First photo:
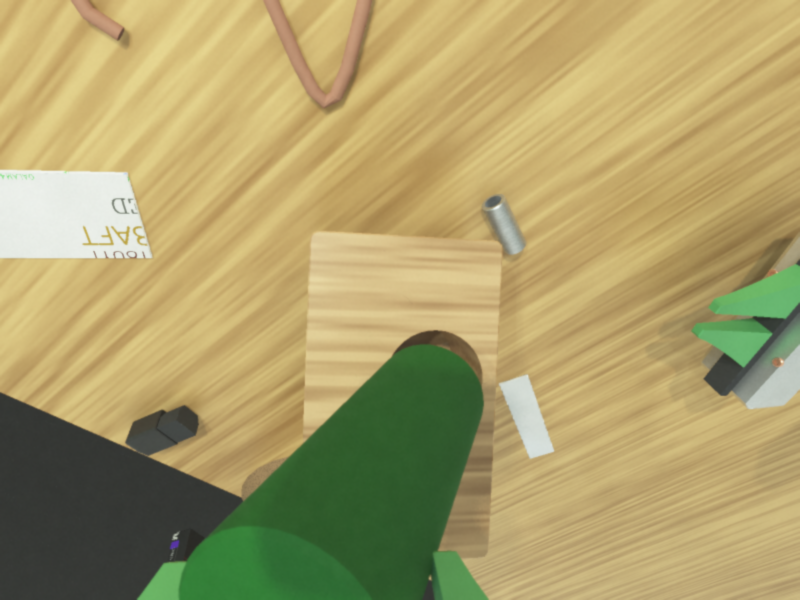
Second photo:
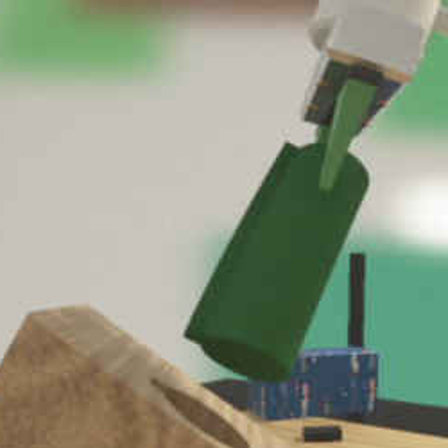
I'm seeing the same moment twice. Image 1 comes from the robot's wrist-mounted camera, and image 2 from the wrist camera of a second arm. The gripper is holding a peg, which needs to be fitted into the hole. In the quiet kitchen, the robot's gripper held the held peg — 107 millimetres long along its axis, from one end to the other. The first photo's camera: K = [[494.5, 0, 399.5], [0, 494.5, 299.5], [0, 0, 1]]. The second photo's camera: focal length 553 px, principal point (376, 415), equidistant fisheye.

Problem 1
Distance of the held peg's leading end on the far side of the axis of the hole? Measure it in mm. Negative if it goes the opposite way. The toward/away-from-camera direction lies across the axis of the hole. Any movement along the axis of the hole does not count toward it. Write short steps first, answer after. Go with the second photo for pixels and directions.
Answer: The second photo: tip at (242, 361), hole at (207, 419)
The first photo: tip at (429, 396), hole at (434, 379)
Let g be the gap along the axis, d the offset away from the second photo's camera, and s the offset to the right in the second photo
s ≈ -1.7 mm
In the second photo it looks 26.9 mm out along the axis: 0.97 g + 0.22 d = 26.9
In the first photo it looks 2.5 mm out along the axis: 0.29 g - 0.78 d - 0.55 s = 2.5
Solving: g = 26.0 mm, d = 7.7 mm
Final answer: +7.7
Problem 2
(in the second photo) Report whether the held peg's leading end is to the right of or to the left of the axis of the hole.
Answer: left
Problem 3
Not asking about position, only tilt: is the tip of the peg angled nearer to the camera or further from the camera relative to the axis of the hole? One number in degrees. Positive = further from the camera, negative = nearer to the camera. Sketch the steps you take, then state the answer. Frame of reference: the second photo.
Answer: If it were straight, the peg would be seen about 84° from end-on
It's seen about 108° from end-on
Its rear end leans 108 - 84 = 24° further from the camera, so its tip points nearer to the camera
Final answer: -24
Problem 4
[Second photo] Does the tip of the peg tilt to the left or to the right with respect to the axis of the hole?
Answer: right
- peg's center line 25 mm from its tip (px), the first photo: (410, 425)
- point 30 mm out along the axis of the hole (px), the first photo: (452, 396)
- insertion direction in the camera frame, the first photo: [-0.15, -0.04, 0.99]
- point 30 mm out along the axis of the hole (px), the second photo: (250, 357)
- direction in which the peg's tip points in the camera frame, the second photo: [-0.30, 0.91, -0.30]
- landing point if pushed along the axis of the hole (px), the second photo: (206, 413)
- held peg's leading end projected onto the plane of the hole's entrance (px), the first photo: (416, 382)
